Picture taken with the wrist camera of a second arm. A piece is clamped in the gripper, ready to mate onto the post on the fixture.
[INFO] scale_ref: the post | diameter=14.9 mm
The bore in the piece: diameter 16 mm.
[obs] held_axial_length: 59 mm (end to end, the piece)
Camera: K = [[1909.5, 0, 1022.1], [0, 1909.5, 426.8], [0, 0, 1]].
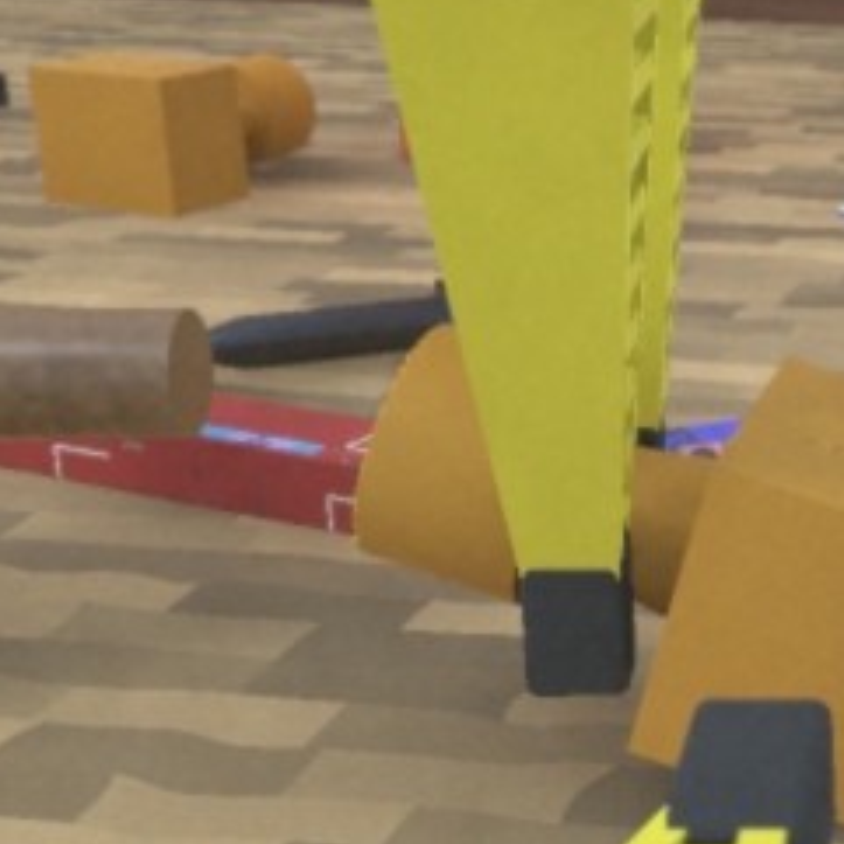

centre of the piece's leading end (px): [405, 437]
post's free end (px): [191, 373]
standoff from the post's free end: 27 mm
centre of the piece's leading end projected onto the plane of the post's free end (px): [141, 438]

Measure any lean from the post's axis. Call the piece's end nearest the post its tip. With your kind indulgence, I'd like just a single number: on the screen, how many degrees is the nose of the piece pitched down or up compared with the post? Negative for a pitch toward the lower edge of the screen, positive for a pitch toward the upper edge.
+19°

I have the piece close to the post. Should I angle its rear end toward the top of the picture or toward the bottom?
Top

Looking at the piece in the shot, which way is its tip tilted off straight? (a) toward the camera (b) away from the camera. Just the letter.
b

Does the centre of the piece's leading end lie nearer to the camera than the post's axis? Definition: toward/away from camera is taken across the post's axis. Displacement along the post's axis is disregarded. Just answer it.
yes
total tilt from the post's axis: 19°
